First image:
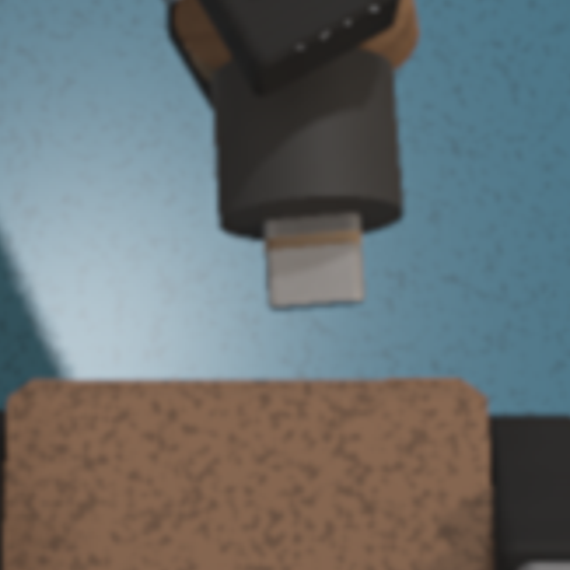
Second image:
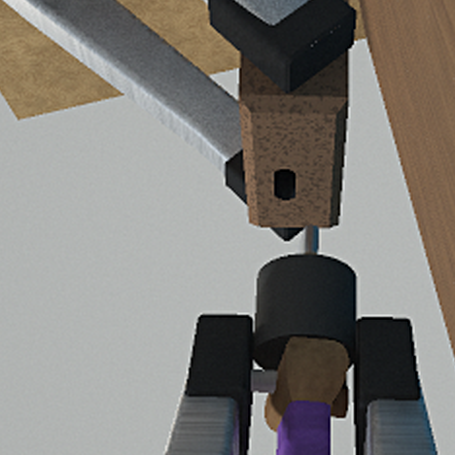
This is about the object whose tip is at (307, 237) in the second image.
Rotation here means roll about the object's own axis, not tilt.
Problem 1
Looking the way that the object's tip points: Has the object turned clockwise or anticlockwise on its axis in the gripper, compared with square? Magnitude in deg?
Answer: Clockwise, 10°
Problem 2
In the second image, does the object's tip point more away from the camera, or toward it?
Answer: Away
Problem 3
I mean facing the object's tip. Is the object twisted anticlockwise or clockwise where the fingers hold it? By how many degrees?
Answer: Anticlockwise, 10°
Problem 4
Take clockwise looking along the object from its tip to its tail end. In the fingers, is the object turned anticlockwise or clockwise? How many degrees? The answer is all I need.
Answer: Anticlockwise, 10°
